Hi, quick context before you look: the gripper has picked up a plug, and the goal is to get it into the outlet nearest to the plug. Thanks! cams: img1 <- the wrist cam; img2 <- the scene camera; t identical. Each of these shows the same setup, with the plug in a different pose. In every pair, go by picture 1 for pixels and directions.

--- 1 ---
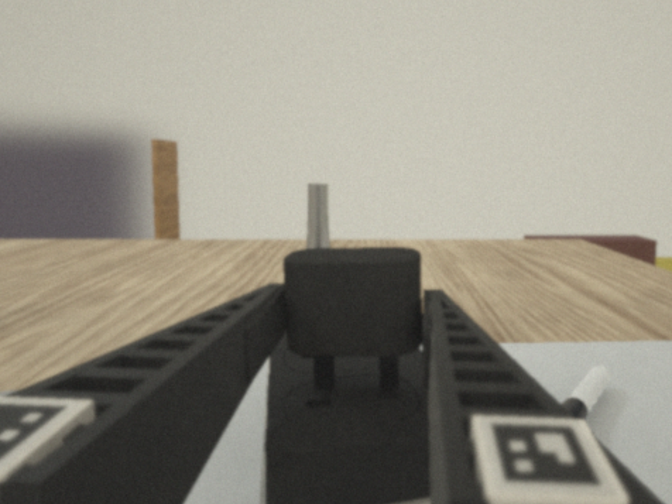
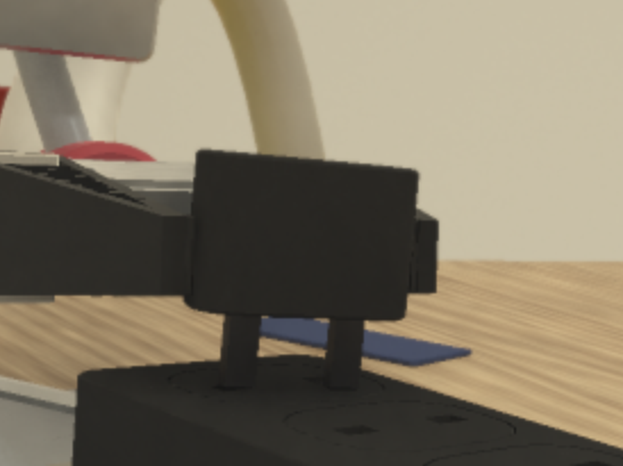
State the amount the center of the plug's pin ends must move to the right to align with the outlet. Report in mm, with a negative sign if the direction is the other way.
-1.5
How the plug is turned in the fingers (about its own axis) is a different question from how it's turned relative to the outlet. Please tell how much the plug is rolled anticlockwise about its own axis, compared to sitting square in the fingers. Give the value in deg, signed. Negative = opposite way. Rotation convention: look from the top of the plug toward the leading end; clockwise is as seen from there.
0.0
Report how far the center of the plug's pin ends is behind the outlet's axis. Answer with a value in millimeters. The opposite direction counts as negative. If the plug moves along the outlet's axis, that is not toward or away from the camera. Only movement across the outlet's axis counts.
7.5
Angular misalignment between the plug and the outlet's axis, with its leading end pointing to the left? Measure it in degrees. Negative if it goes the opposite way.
-2.1
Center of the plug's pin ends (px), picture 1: [357, 386]
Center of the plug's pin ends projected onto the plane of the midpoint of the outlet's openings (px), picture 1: [357, 388]
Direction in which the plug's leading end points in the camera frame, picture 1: [0.01, 0.99, 0.13]

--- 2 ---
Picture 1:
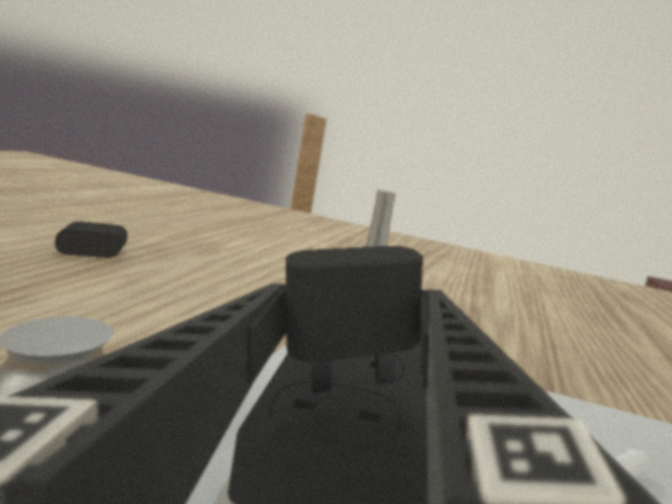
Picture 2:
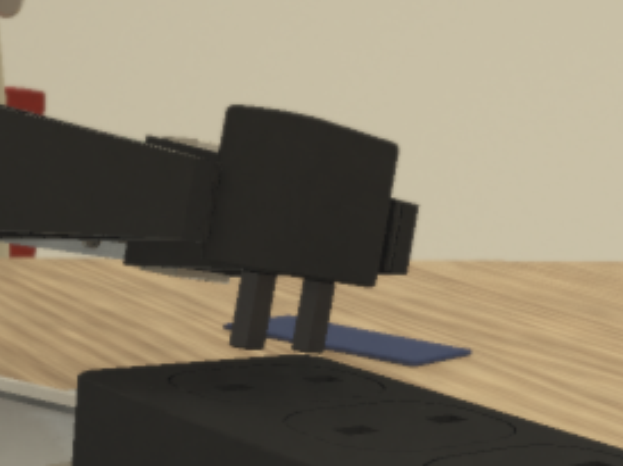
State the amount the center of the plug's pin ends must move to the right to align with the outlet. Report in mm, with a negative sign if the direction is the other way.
-3.9
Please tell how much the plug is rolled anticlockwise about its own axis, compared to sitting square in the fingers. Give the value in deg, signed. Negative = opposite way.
19.9
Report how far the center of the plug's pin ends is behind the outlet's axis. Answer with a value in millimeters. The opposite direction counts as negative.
3.7
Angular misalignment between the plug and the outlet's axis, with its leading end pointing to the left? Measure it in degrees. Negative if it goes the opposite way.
-8.7
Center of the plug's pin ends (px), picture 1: [353, 385]
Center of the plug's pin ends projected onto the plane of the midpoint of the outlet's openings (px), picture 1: [349, 406]
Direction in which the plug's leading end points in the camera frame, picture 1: [-0.04, 0.99, 0.16]

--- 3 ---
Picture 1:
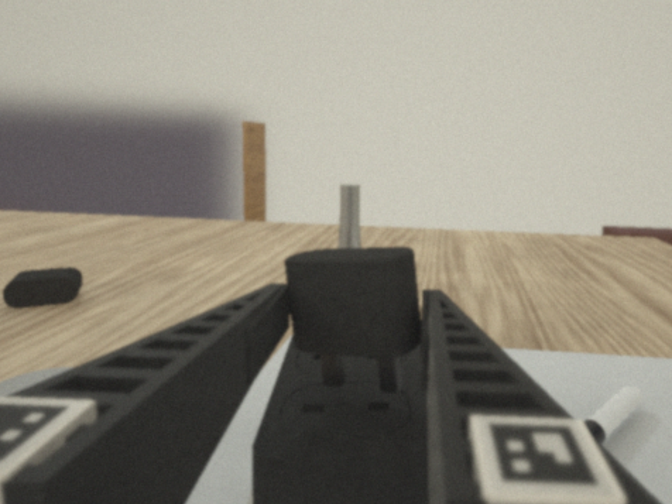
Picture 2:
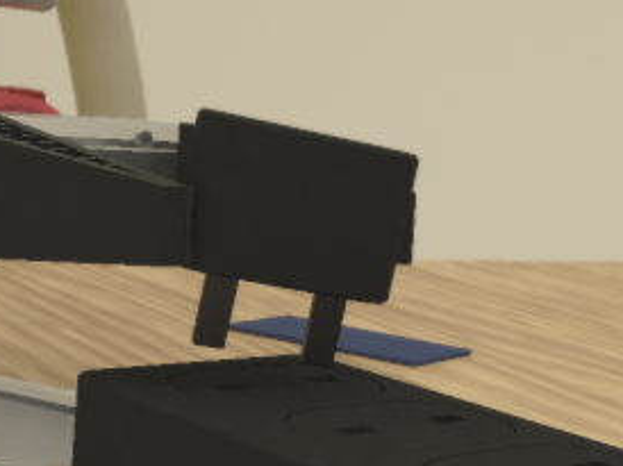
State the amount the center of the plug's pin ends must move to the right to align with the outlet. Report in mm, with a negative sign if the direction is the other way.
-5.3
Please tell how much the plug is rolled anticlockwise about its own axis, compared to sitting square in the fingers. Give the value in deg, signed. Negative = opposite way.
-22.5
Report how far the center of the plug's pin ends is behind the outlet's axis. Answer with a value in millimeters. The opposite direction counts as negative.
0.9
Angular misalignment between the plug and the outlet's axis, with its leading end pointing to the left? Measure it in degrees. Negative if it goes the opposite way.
-6.9
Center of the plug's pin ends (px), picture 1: [362, 387]
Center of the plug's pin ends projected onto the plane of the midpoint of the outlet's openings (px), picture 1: [362, 405]
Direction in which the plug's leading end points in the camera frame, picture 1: [0.09, 0.99, 0.09]

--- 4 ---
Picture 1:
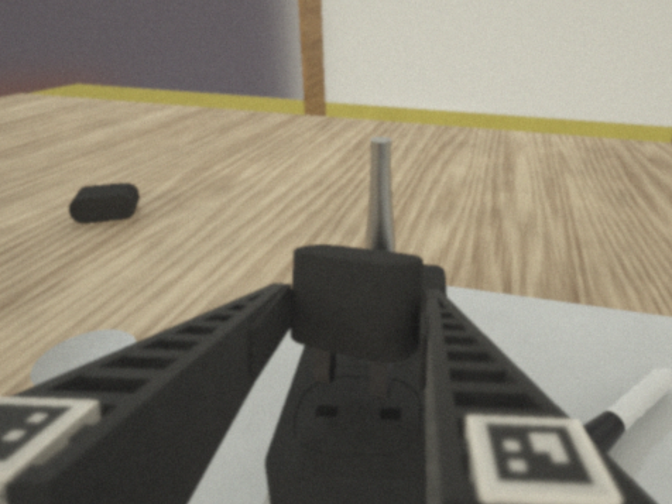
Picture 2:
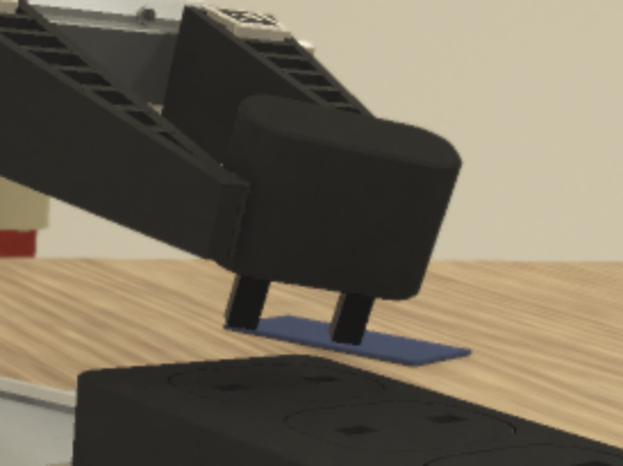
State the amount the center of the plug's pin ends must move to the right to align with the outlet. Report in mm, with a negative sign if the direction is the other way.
2.3
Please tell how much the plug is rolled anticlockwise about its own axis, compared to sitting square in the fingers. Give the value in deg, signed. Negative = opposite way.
-23.9
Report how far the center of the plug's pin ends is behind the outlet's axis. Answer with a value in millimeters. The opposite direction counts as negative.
0.5
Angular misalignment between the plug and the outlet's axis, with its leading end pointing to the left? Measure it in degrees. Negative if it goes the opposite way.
3.6
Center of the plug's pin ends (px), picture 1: [351, 388]
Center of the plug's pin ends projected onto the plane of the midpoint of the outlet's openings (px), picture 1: [352, 411]
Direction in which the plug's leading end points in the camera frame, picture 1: [-0.05, 1.00, 0.07]
